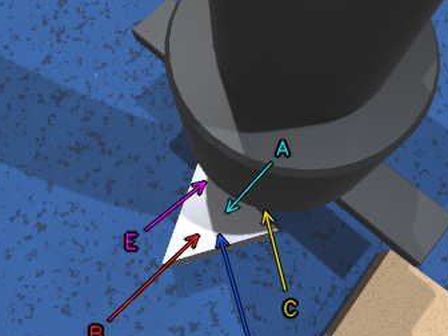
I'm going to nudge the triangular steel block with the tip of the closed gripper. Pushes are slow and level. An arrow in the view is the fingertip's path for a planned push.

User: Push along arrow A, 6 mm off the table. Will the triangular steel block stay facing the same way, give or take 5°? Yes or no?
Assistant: Yes
